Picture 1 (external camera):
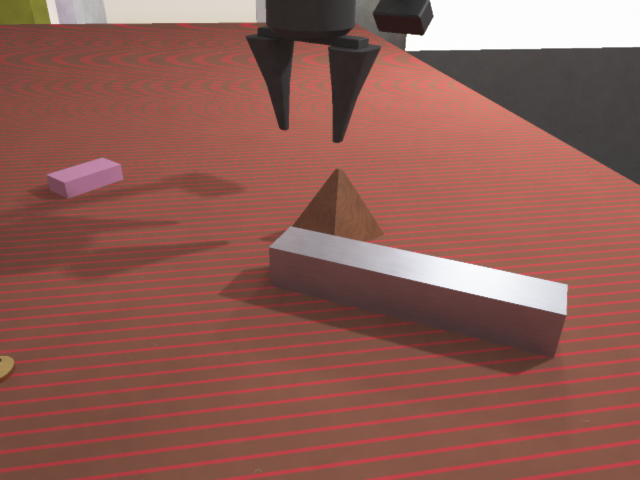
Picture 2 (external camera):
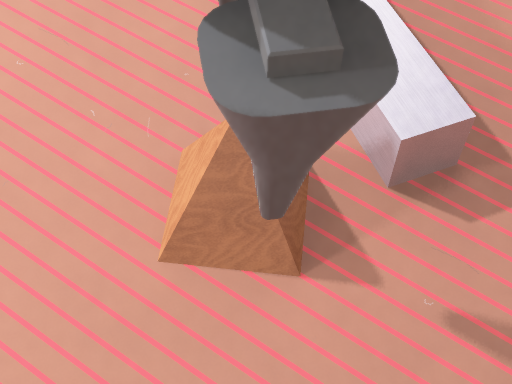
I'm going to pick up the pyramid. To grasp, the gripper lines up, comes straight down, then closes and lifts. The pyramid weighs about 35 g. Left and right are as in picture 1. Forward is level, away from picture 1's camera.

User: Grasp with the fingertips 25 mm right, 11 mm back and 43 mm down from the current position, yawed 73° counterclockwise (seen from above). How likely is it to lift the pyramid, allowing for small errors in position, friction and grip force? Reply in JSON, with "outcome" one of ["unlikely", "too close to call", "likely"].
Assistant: {"outcome": "too close to call"}
